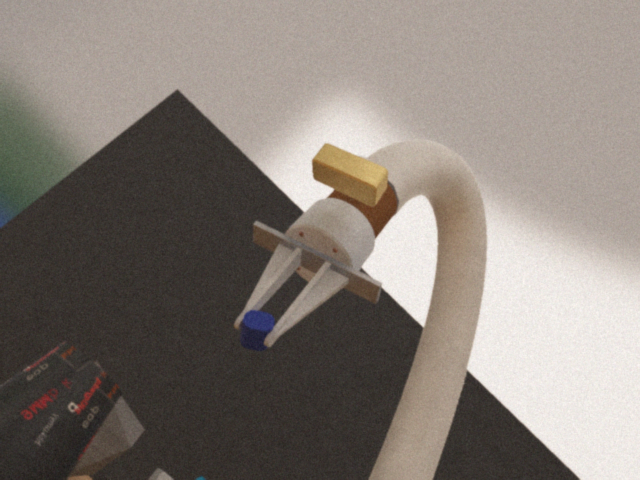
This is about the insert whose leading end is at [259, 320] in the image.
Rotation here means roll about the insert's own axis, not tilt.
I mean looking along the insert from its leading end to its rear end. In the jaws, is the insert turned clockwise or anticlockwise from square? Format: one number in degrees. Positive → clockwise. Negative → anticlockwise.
-22

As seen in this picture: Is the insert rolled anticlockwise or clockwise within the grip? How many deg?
Anticlockwise, 22°
